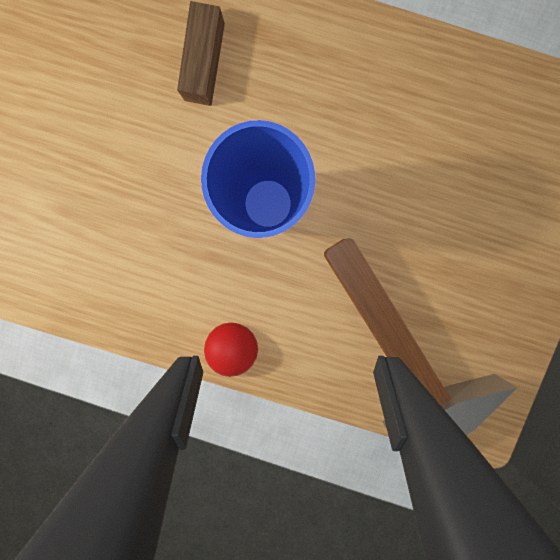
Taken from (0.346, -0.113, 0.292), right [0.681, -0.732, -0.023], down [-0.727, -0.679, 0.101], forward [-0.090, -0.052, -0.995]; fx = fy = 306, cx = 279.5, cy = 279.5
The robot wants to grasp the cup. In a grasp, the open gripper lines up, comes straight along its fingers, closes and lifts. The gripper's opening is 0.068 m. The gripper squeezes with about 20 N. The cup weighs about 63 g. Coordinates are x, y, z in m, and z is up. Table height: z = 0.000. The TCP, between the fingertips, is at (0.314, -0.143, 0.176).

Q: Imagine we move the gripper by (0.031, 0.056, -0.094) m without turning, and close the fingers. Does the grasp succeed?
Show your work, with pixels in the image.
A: Open fingertips: (208, 225) and (308, 225)
Their height above the table: 0.082 m
Way in: clear.
The fingers overlap it by 0.021 m from their tips.
They meet a corner or a slope.
That's too steep for friction to hold.
Answer: No

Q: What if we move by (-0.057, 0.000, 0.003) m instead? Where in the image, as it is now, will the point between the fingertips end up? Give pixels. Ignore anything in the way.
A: (189, 467)

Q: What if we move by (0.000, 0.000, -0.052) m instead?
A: (287, 329)
